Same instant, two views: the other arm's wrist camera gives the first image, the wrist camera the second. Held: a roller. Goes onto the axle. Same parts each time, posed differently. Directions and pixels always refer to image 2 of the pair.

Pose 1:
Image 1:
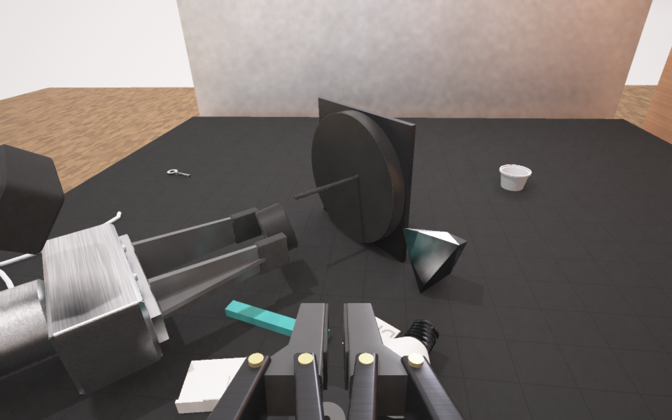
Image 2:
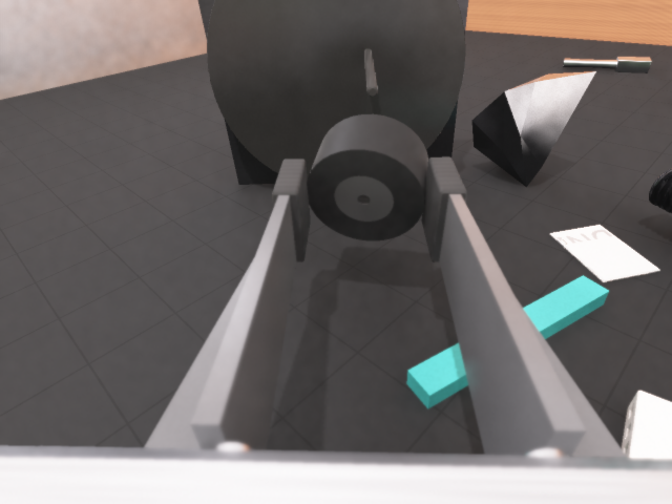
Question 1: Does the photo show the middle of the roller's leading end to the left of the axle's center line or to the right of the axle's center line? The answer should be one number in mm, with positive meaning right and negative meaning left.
-2.1
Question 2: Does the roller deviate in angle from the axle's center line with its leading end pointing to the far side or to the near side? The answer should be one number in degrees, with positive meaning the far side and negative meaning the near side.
-11
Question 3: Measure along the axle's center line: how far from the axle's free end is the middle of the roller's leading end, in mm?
7.6 mm

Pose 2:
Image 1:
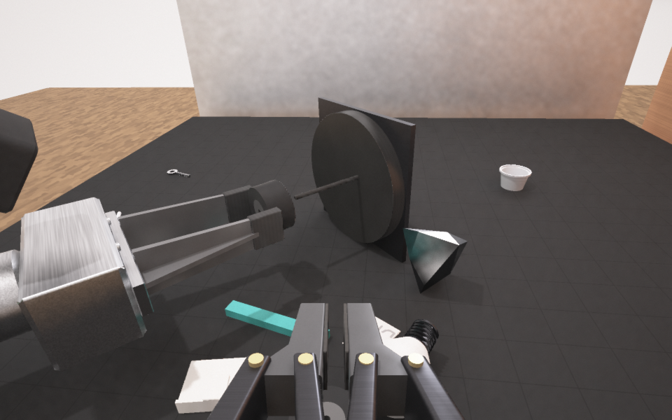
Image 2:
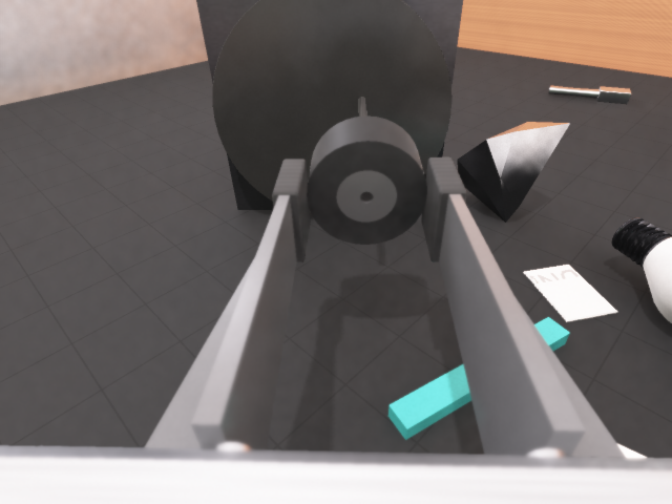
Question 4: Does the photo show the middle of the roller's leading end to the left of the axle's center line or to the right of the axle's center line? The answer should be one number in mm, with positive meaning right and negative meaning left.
-0.3
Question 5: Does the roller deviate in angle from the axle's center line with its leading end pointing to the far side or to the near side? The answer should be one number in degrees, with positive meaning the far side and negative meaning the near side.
-2
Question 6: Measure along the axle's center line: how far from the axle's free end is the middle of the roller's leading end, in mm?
9.8 mm

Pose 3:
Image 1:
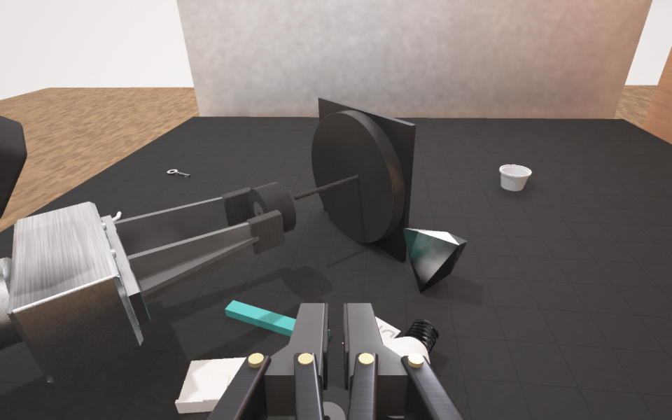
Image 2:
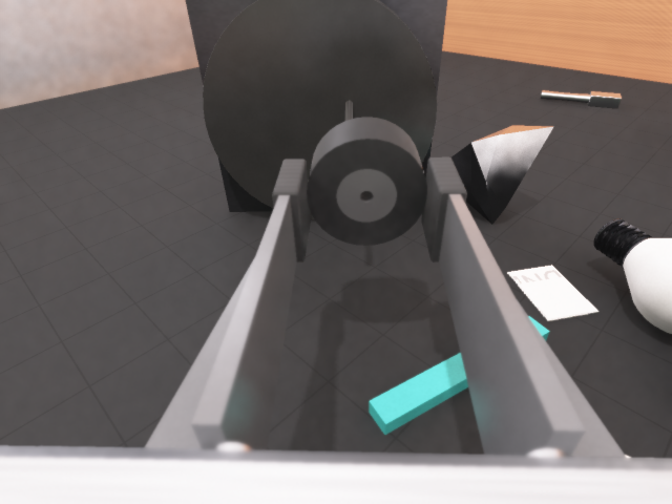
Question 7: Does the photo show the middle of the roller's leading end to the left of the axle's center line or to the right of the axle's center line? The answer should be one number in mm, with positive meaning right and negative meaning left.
6.2
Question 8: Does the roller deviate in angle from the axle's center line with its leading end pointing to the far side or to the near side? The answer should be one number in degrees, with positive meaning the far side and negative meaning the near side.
0
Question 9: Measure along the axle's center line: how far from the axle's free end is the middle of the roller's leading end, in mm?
12.6 mm

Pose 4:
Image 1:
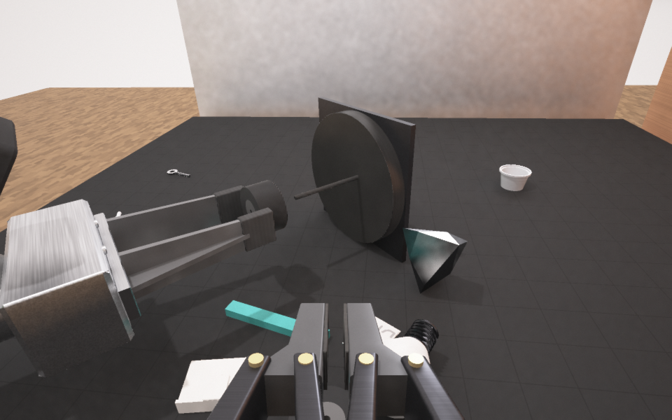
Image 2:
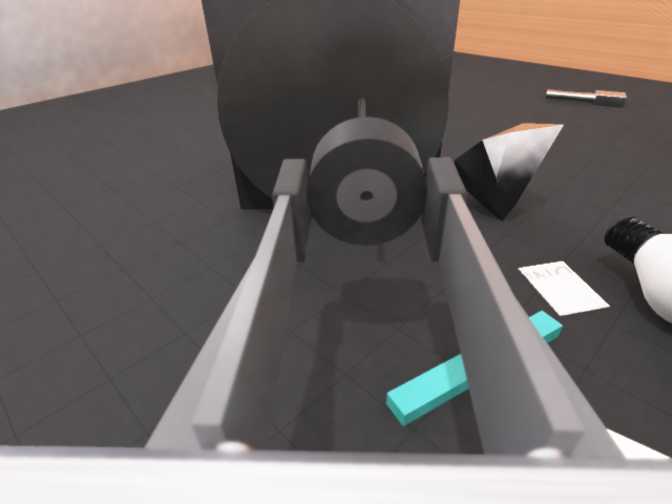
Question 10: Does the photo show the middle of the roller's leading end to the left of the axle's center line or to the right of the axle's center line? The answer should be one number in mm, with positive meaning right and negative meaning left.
0.0
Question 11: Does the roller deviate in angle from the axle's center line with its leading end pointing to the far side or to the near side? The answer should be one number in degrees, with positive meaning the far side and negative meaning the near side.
0
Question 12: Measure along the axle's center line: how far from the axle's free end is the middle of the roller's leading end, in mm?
15.9 mm

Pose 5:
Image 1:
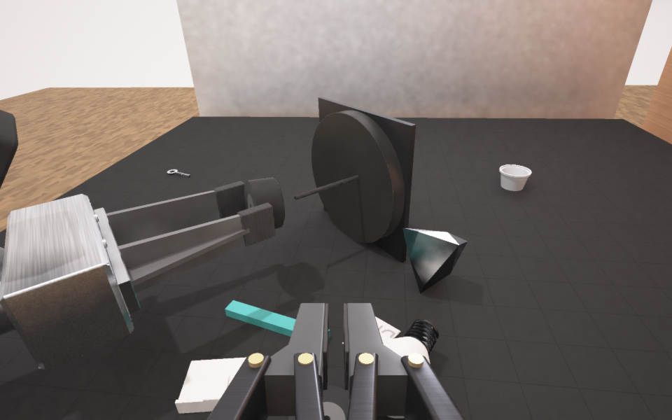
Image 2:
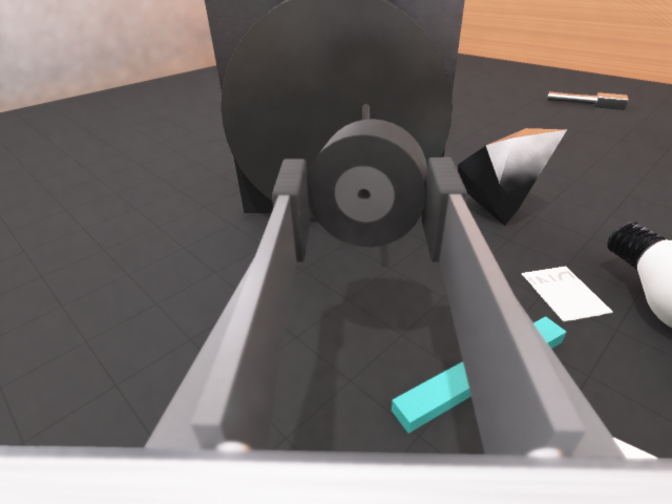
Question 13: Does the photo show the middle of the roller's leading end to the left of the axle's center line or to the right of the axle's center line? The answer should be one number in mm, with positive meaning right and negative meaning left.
0.8
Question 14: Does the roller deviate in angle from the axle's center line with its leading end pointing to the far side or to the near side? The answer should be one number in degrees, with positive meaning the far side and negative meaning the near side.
6
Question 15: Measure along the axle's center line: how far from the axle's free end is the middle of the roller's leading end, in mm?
15.1 mm

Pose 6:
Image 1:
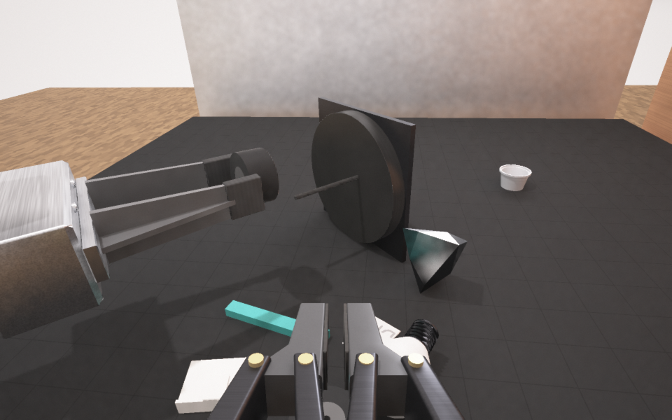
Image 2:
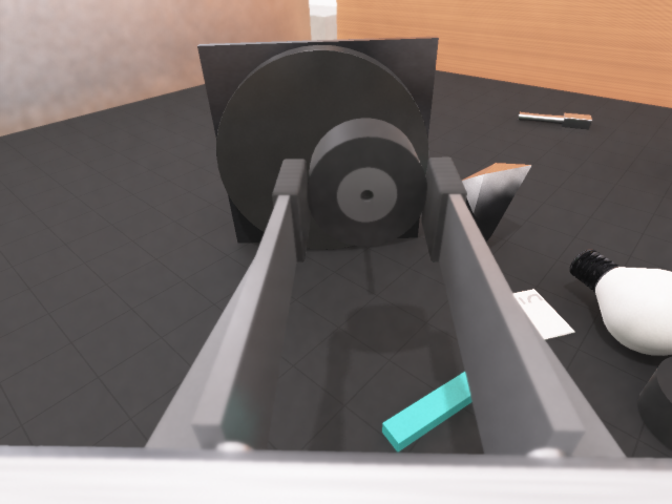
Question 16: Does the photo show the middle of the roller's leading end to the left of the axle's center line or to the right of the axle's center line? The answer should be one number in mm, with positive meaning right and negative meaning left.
4.4
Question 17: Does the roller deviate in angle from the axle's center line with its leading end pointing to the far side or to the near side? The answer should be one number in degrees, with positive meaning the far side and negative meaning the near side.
3
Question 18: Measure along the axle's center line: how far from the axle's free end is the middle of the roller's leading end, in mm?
20.3 mm
